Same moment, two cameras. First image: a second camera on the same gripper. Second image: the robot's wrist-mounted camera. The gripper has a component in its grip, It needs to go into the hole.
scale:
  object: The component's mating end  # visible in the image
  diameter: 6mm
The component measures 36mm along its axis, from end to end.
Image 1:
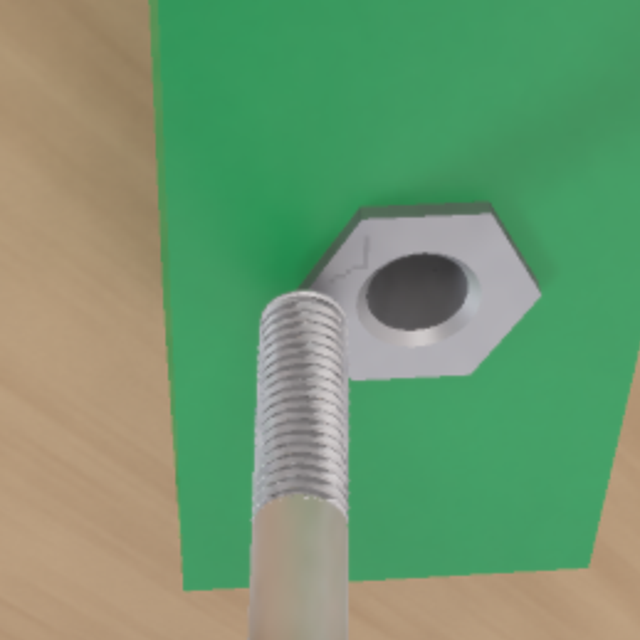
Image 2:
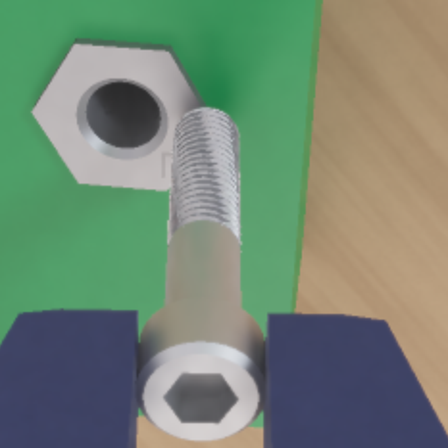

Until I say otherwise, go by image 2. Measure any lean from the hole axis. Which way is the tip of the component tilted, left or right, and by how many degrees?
Left, 6.1 degrees

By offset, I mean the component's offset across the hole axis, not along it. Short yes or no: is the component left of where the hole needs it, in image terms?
No

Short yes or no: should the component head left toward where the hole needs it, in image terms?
Yes
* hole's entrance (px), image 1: (418, 300)
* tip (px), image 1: (304, 321)
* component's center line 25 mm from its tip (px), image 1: (298, 617)
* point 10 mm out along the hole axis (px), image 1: (438, 409)
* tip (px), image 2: (206, 134)
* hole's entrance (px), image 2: (122, 119)
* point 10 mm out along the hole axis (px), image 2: (103, 177)
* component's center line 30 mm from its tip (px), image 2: (202, 343)
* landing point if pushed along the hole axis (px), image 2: (208, 126)
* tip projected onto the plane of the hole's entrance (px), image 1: (302, 306)

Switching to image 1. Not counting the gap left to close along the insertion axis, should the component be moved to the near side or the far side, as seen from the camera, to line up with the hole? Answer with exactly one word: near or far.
far

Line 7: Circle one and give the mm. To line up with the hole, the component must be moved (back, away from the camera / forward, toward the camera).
Back, away from the camera, 1.3 mm
